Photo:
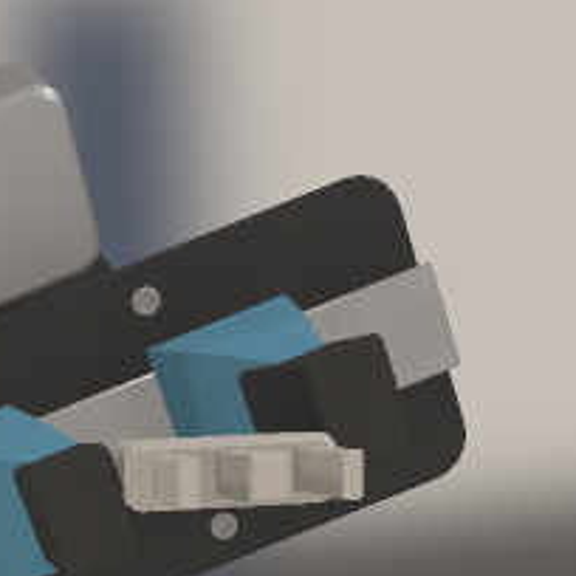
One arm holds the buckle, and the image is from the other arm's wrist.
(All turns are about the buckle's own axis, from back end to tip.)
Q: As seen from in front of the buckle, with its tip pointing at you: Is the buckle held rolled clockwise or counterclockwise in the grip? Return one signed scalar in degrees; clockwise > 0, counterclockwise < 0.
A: 18
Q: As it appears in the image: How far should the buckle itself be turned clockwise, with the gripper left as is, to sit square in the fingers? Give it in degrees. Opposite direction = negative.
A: -18
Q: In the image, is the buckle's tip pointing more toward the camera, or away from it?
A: toward
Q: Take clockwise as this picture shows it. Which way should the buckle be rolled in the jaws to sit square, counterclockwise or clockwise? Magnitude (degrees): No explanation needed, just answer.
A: counterclockwise, 18 deg
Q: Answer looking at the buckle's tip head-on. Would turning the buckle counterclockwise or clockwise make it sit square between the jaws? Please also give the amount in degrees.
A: counterclockwise, 18 deg
